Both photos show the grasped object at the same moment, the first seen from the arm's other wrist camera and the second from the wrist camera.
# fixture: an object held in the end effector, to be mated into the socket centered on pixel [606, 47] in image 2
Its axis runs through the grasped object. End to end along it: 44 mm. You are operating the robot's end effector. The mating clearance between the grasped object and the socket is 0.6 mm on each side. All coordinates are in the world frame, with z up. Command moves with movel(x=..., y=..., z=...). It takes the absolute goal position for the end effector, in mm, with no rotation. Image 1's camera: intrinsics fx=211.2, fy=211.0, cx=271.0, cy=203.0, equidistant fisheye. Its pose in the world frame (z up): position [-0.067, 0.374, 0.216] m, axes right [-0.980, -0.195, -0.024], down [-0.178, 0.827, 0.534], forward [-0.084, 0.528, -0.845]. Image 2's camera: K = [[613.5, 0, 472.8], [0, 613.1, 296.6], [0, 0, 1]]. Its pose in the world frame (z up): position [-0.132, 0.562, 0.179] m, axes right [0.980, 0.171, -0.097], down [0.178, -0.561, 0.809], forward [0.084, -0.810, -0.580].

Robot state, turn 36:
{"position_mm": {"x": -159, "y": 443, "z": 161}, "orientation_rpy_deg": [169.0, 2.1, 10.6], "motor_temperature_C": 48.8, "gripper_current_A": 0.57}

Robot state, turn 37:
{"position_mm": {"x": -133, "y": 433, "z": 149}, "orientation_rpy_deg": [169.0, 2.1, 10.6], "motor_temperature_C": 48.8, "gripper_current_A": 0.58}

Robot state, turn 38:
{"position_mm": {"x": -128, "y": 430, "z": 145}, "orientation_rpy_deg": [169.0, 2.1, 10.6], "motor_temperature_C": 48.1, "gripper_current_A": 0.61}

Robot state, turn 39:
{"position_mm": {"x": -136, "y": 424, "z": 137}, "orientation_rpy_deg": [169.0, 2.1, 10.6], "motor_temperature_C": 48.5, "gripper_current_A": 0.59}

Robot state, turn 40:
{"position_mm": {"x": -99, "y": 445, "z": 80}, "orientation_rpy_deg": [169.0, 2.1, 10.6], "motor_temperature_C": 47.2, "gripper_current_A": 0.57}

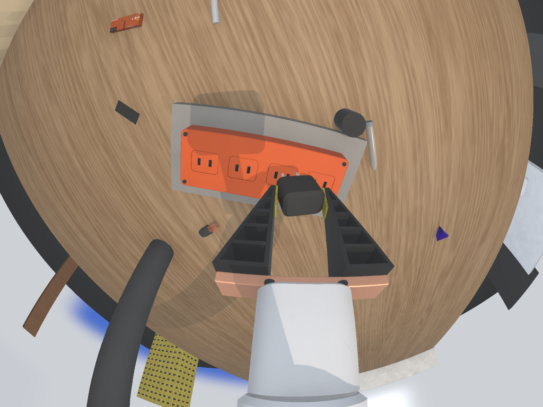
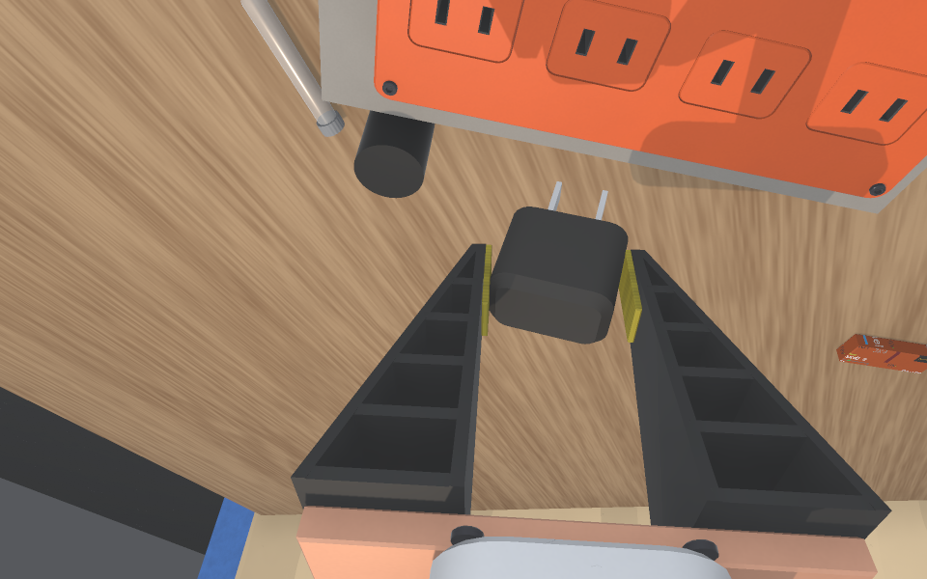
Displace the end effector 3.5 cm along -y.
movel(x=-99, y=410, z=80)

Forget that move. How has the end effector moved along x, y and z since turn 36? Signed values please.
{"x": 60, "y": 2, "z": -81}
